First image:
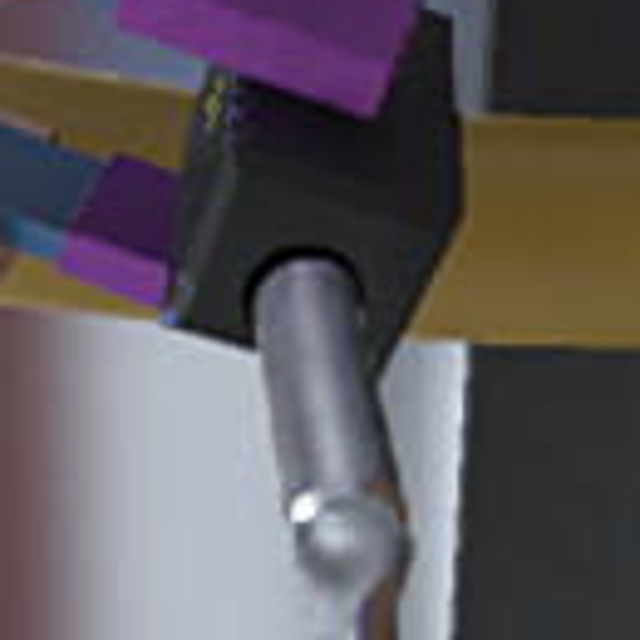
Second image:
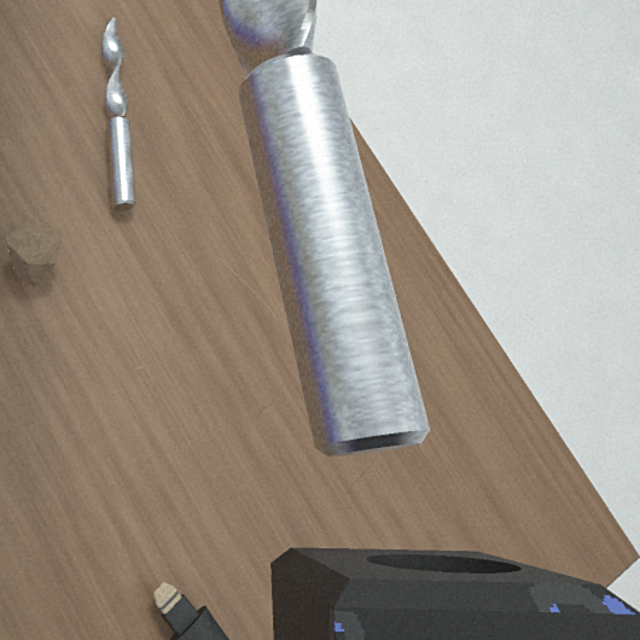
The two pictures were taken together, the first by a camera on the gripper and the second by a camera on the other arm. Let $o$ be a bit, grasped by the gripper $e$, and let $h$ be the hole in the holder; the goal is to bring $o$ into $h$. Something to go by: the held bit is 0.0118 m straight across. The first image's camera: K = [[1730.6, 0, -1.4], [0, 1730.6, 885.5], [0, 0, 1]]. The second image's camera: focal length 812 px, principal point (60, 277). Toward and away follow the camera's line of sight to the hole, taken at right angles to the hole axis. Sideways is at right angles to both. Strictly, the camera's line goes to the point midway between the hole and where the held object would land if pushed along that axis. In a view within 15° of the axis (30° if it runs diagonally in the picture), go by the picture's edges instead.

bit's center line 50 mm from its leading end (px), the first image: (355, 562)
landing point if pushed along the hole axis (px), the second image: (381, 564)
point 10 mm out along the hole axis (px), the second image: (432, 465)
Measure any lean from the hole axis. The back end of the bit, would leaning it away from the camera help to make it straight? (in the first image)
Yes
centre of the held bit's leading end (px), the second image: (373, 450)
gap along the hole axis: 11 mm
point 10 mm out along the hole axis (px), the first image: (300, 347)
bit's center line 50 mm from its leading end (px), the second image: (277, 42)
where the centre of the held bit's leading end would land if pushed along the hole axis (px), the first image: (307, 245)
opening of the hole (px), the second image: (440, 563)
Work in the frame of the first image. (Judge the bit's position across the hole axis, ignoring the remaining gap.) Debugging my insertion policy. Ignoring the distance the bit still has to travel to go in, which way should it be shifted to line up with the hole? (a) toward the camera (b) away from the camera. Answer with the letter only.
b
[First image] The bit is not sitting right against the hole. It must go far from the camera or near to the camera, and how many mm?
Far from the camera, by 7 mm.
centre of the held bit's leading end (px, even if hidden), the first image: (304, 303)
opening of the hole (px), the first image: (302, 297)
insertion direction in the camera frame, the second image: [-0.01, 0.98, -0.21]
